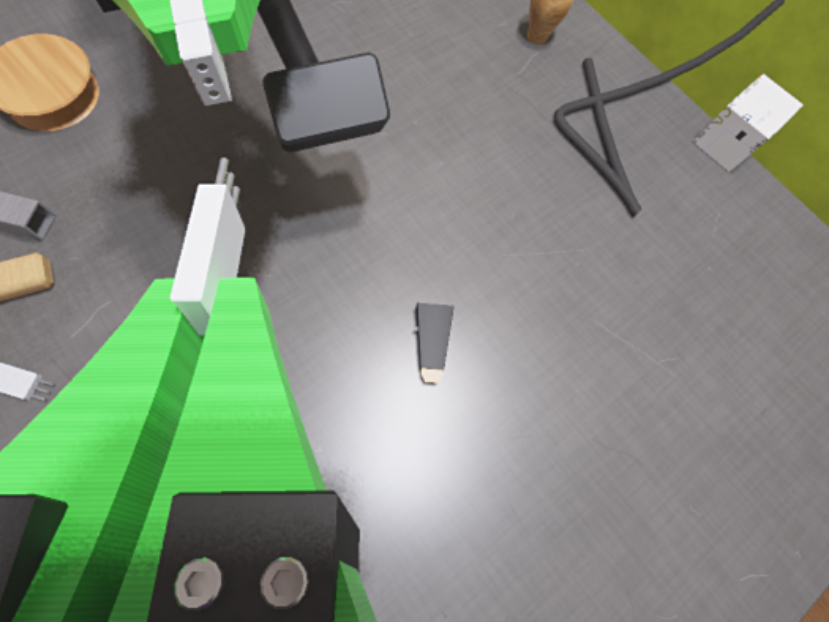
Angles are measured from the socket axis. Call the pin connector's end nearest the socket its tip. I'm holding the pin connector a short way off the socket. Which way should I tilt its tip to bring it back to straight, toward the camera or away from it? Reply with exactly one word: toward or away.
toward
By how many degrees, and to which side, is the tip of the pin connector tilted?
16.8° to the right
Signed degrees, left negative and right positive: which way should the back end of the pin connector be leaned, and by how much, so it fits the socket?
+16.8°
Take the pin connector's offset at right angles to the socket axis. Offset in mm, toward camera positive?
2.2 mm
